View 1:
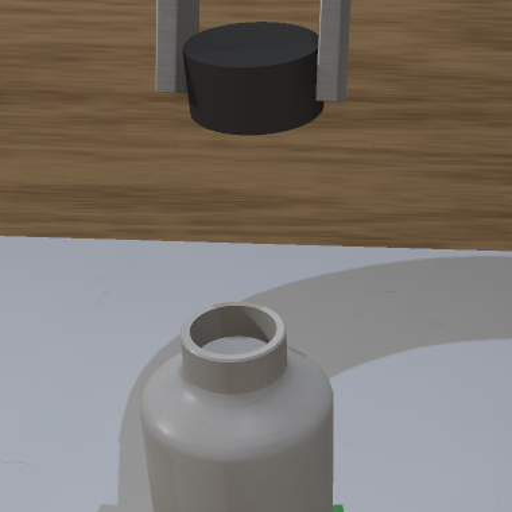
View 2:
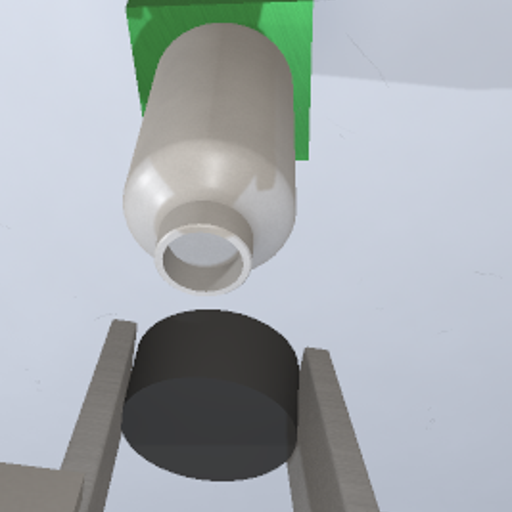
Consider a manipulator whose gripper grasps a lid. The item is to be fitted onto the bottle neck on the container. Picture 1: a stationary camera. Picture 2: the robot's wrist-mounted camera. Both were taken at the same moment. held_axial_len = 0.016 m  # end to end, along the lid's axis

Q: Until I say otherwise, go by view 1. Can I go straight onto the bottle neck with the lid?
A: Not yet. Swing the lid's back end 2 deg to the right, pivoting on its leading end. Shift the lid 8 mm to the left and 19 mm toward the viewer. Then push it straight on.
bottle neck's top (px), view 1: [233, 329]
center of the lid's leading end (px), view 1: [257, 108]
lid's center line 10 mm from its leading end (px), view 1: [254, 68]
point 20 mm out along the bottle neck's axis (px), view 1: [229, 260]
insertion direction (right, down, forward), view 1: [-0.02, 0.83, 0.56]
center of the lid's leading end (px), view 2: [217, 365]
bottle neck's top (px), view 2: [202, 263]
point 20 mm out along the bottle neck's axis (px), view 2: [196, 318]
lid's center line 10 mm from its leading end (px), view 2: [211, 406]
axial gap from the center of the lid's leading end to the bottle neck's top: 50 mm
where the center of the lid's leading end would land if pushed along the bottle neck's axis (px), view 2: [230, 206]
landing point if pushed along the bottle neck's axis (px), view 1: [264, 286]
